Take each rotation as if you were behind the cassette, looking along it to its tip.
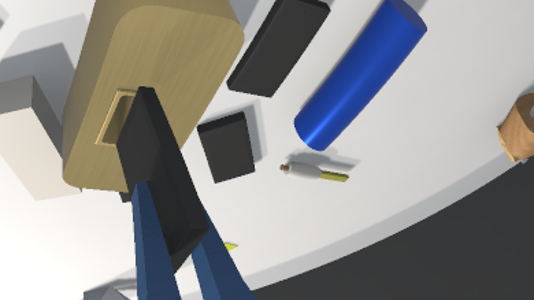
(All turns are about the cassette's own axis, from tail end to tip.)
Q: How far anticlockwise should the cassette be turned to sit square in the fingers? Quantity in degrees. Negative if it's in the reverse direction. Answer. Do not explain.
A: +6.6
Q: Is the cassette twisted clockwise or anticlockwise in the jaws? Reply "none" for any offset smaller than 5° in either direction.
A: Clockwise
